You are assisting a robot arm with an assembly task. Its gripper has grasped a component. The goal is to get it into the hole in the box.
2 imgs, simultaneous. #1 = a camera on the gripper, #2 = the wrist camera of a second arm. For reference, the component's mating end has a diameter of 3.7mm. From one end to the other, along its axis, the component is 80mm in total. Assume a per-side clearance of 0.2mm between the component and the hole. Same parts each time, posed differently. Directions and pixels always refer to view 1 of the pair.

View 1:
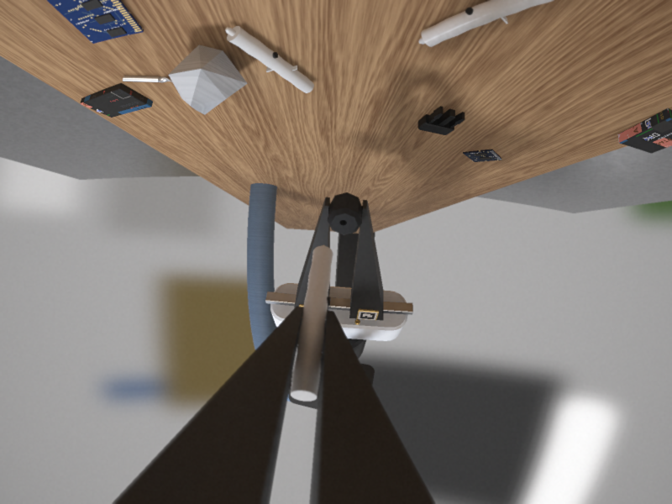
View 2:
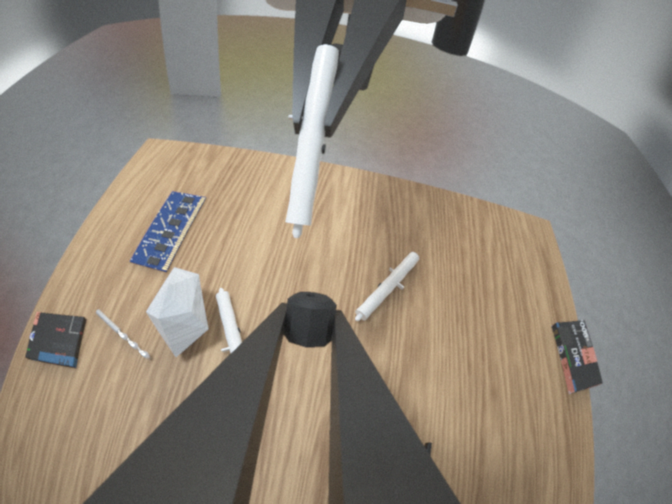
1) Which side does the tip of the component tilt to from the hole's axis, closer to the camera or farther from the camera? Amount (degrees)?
2° farther
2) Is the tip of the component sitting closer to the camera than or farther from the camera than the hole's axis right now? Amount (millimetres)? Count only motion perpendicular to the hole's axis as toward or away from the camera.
0 mm
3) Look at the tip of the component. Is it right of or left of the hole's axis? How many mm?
9 mm left
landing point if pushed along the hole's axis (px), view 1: x=327, y=220
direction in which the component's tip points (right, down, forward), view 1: [0.06, -0.67, 0.74]

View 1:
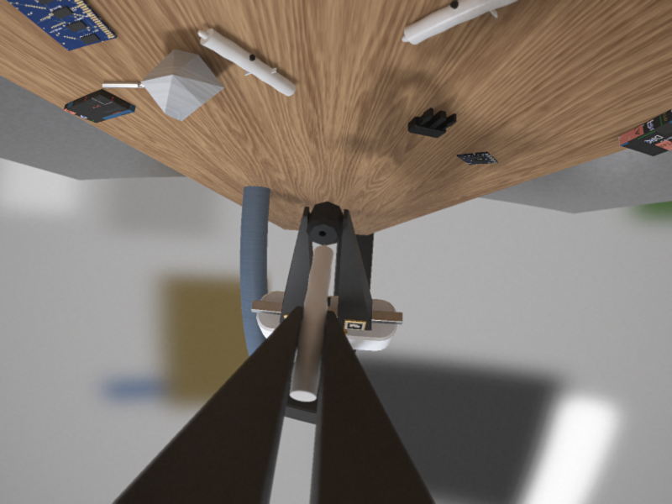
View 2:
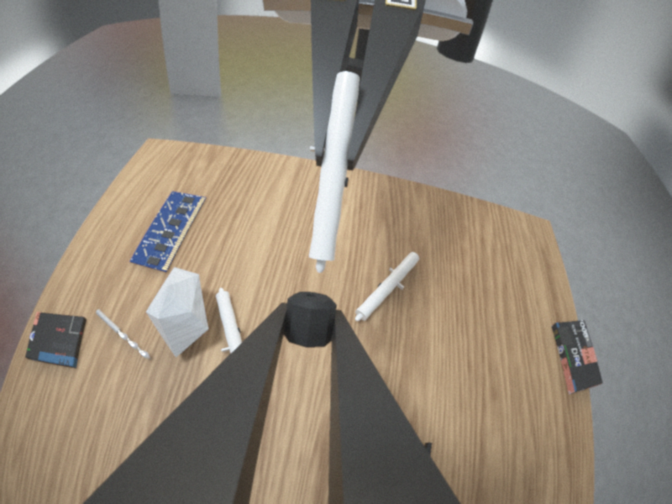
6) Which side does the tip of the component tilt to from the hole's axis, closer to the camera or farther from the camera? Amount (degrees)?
2° farther
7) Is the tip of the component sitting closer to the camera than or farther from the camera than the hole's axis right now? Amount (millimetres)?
0 mm
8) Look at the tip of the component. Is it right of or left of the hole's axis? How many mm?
2 mm right
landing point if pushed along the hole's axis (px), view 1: x=326, y=233
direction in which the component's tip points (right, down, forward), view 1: [0.07, -0.68, 0.73]

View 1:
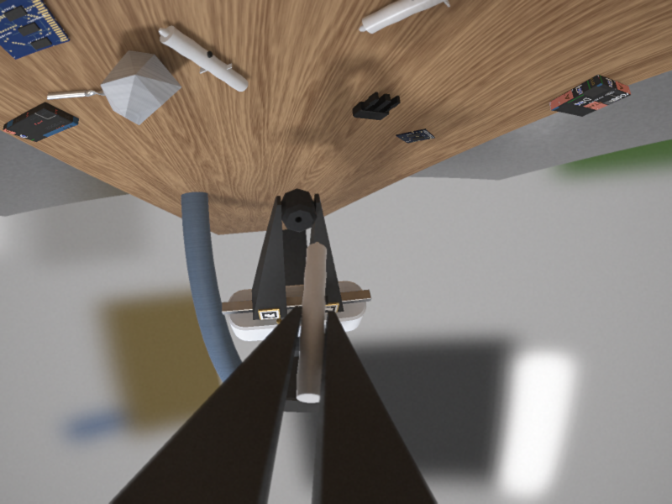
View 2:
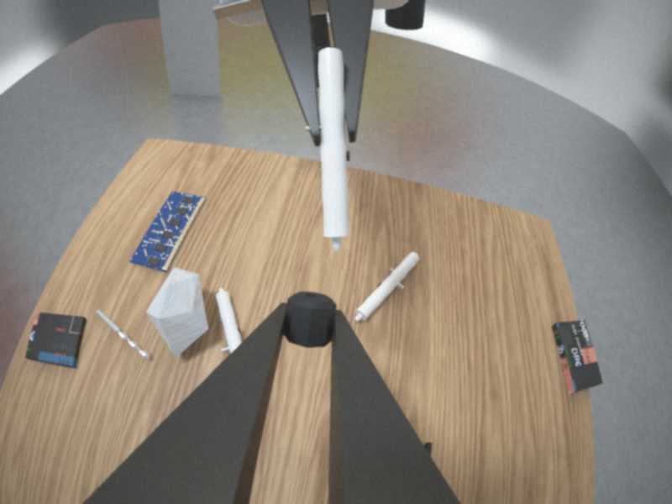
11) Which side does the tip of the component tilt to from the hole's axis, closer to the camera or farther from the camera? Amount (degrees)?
1° farther
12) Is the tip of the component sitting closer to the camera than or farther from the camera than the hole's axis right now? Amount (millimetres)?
2 mm farther
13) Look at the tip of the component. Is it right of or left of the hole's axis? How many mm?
7 mm right
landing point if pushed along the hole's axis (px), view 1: x=312, y=219
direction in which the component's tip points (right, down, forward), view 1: [-0.01, -0.71, 0.70]

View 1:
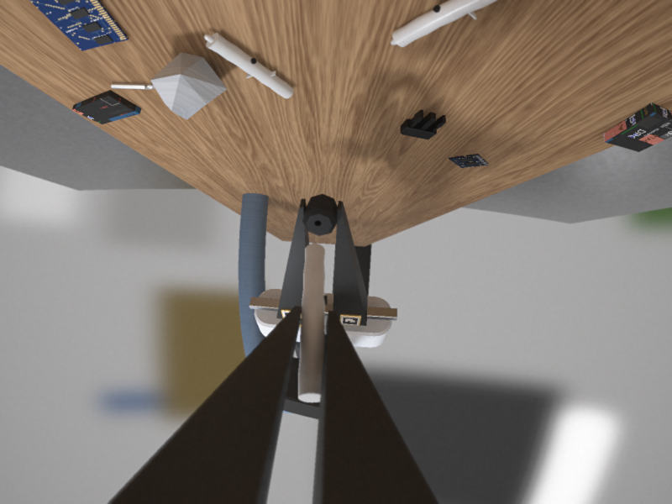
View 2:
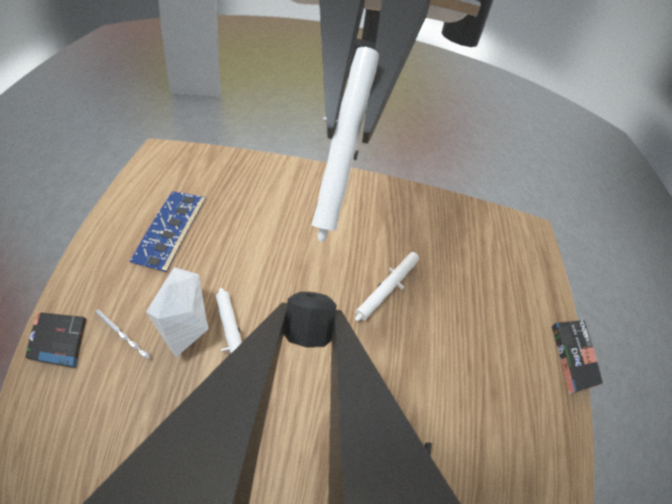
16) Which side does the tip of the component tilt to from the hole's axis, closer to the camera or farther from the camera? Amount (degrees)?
2° closer
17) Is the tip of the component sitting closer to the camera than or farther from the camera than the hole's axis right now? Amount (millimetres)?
3 mm closer
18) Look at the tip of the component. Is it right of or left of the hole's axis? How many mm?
1 mm right
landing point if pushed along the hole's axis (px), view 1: x=319, y=219
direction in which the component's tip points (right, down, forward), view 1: [-0.03, -0.71, 0.71]

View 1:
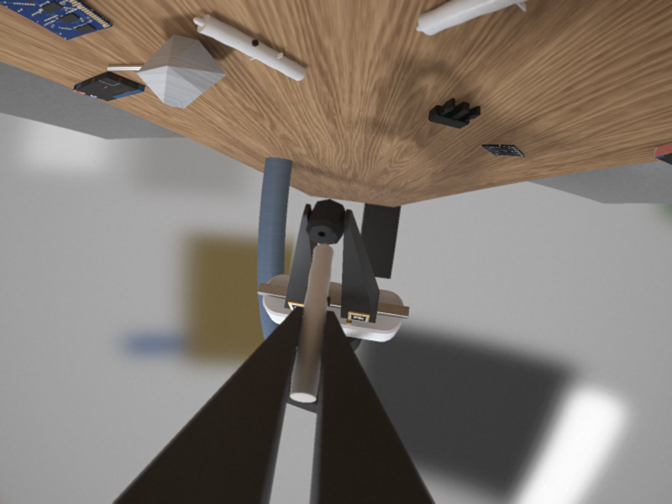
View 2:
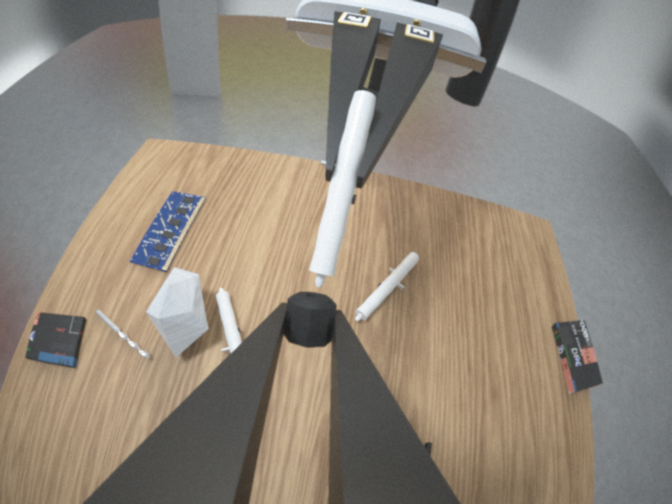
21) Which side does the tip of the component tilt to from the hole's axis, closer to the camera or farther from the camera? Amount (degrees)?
7° farther
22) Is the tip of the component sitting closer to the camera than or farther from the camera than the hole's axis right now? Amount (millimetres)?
2 mm farther
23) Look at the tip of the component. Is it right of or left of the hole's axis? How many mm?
3 mm right
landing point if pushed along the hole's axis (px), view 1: x=326, y=237
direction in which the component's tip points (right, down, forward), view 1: [0.07, -0.70, 0.71]
